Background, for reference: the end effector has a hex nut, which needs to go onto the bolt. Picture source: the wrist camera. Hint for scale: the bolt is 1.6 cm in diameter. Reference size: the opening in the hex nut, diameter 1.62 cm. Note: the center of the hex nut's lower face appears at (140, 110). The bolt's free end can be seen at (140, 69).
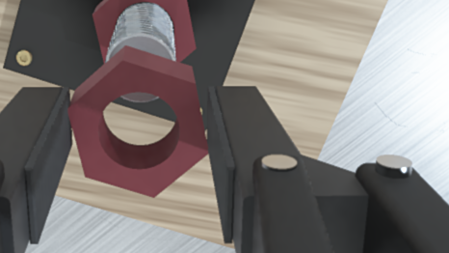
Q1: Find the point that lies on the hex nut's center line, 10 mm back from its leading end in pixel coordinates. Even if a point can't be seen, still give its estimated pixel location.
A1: (139, 125)
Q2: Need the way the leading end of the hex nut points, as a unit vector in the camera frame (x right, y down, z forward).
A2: [0.00, -0.31, 0.95]
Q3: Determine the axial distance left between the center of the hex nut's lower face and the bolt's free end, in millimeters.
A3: 1.4 mm
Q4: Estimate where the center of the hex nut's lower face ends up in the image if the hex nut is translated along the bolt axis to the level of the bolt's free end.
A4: (140, 107)
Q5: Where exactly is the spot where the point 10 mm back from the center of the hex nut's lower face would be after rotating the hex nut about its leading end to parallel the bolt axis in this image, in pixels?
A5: (138, 126)
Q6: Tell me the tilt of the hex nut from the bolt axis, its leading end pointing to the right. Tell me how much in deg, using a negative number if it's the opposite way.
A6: 0
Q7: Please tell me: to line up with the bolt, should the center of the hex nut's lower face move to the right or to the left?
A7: left
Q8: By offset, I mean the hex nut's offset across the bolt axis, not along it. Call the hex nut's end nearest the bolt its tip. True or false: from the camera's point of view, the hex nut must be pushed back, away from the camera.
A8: False
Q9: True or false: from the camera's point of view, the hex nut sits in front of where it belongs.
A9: False
